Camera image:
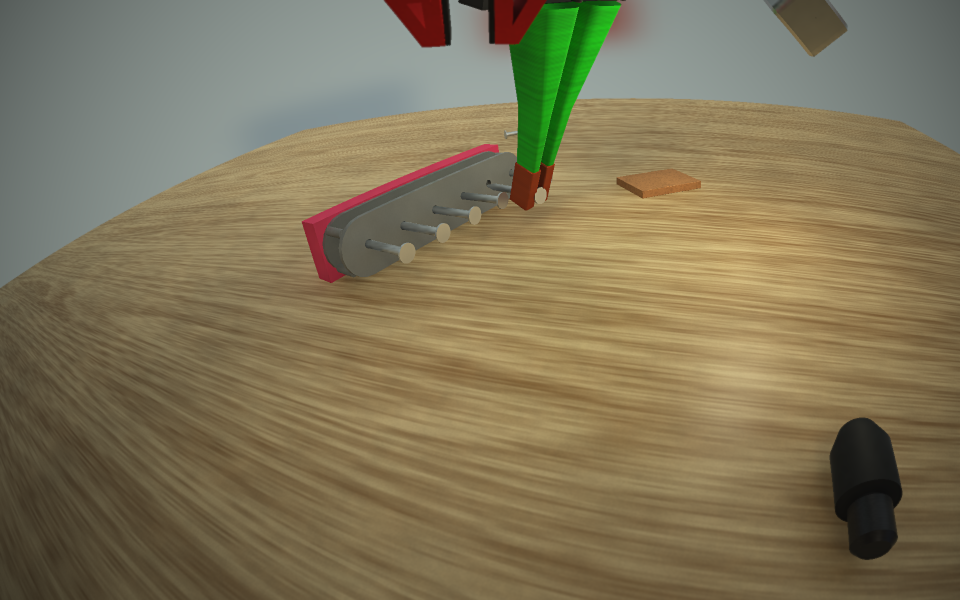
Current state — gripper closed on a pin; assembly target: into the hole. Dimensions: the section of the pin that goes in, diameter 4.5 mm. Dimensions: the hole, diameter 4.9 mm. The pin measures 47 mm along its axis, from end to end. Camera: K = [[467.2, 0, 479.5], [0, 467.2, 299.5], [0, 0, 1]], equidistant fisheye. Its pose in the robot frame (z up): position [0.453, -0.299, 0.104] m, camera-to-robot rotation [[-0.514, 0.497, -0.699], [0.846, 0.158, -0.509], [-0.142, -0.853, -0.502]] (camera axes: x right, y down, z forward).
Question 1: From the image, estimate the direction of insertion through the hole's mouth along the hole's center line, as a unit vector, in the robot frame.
[-0.15, -0.99, 0.00]

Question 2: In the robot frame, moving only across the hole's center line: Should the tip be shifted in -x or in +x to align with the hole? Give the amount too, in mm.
3.8 mm -x

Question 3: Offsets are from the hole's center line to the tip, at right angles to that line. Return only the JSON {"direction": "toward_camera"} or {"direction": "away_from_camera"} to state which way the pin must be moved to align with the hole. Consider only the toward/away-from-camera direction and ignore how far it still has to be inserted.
{"direction": "away_from_camera"}

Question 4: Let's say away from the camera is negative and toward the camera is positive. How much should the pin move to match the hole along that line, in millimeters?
-3.6 mm

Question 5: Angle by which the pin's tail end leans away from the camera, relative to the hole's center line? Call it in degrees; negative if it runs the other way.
-9.1

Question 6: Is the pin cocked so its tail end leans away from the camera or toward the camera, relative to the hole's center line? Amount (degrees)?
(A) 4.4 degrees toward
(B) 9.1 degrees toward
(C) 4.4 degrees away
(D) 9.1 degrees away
B

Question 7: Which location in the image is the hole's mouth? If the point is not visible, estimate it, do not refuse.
[488, 183]

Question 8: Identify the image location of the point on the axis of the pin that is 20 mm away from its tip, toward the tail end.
[508, 189]

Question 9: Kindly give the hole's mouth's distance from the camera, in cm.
30.7 cm

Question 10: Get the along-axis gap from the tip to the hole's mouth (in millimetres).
1.9
